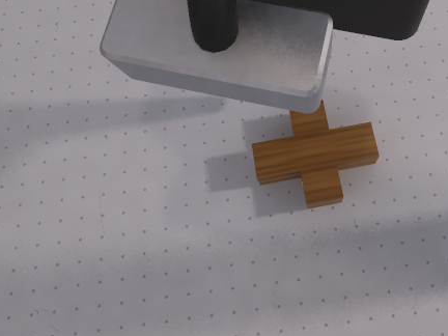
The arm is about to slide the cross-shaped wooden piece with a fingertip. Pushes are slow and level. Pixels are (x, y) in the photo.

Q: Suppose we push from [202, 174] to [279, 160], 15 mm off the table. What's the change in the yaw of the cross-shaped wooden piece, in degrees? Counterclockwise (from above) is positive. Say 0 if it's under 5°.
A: 0
